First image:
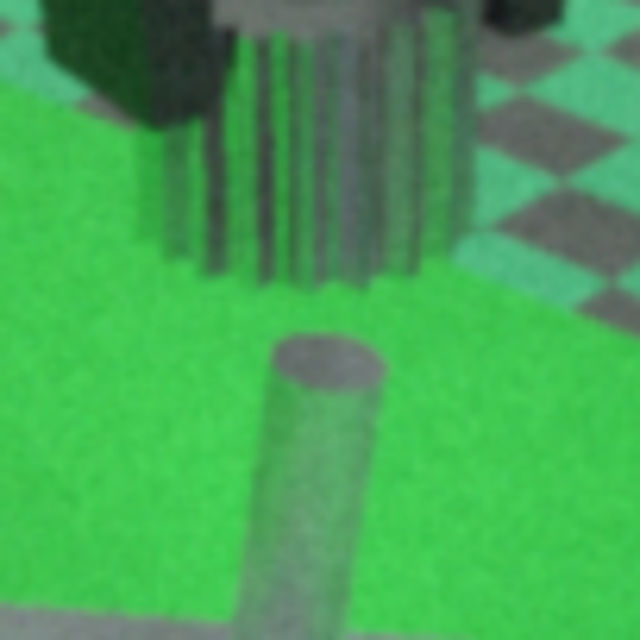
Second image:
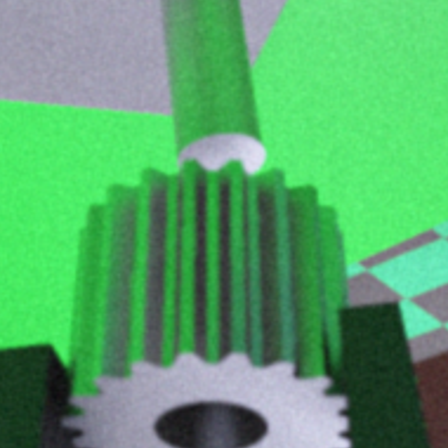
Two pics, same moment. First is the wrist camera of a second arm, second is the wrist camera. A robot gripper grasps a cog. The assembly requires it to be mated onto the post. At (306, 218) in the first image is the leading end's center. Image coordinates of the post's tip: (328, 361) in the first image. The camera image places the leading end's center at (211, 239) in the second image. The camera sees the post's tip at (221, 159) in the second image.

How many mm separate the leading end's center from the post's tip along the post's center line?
11.0 mm
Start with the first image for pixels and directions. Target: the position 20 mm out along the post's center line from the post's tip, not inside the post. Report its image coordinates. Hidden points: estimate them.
(364, 125)
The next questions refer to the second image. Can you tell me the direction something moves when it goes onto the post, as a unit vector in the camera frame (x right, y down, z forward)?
[-0.11, -0.75, 0.65]
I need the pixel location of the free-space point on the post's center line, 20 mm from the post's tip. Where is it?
(245, 336)
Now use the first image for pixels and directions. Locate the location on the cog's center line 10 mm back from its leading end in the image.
(306, 94)
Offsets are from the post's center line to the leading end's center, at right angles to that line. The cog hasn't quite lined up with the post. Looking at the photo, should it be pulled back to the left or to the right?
It should be pulled back to the right.
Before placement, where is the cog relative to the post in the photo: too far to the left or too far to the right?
It's too far to the left.
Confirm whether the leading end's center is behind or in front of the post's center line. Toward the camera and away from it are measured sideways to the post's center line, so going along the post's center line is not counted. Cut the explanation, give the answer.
Behind
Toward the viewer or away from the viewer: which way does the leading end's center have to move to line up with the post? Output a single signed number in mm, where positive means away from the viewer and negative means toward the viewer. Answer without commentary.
-1.8
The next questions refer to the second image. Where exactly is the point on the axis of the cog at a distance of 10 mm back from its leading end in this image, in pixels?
(211, 331)
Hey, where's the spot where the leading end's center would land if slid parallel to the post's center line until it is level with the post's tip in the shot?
(199, 145)
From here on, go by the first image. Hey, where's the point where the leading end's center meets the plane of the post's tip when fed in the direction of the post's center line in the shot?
(288, 344)
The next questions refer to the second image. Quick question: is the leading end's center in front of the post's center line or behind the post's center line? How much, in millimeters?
3.1 mm in front
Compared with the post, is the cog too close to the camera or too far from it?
Too close
